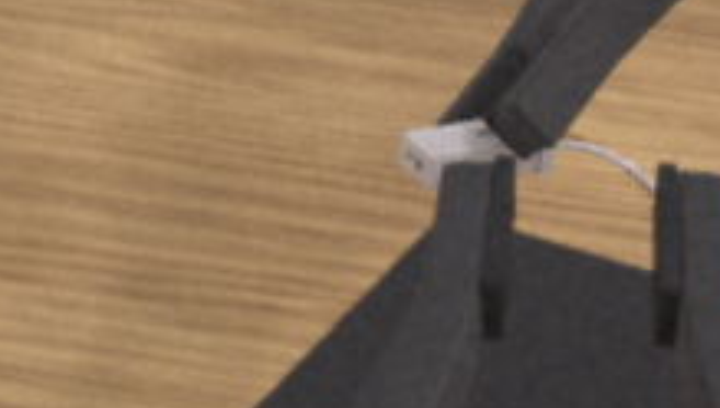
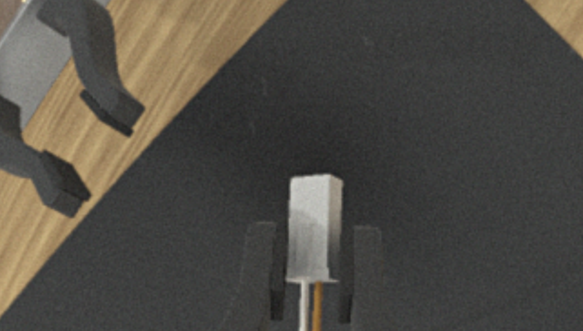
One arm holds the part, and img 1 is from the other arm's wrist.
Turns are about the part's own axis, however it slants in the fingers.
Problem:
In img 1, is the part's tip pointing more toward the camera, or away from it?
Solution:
Toward

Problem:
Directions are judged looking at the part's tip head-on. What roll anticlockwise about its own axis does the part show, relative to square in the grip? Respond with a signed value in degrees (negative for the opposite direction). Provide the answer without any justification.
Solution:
-30
